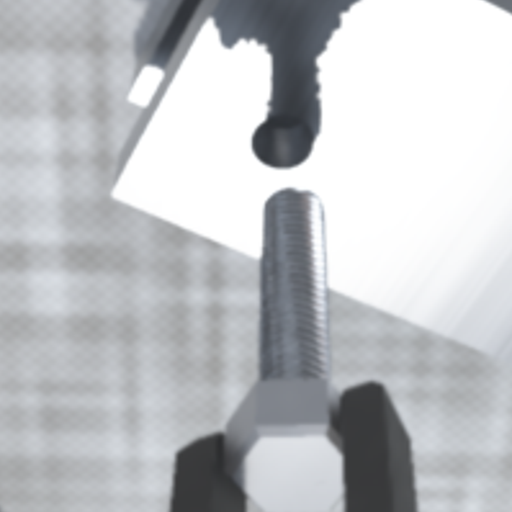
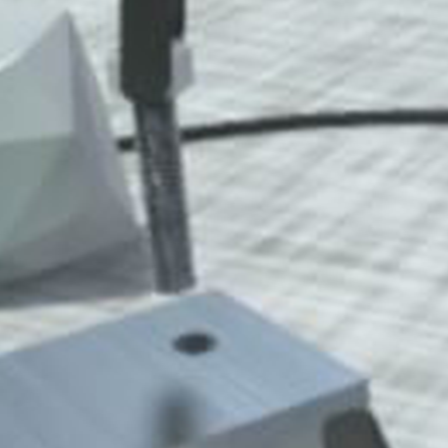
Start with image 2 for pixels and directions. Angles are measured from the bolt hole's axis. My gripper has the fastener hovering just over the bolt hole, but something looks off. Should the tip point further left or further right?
Further left.

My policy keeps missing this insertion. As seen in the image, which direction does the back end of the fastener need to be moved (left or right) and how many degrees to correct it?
Right, 3.3 degrees

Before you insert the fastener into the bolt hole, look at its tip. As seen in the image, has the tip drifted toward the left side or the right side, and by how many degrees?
The right side, 3.3 degrees

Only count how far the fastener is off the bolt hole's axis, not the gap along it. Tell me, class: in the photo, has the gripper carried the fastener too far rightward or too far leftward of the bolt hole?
It has carried it too far leftward.

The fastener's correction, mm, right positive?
2.4 mm

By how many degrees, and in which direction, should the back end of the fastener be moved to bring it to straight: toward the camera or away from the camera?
1.8°, toward the camera
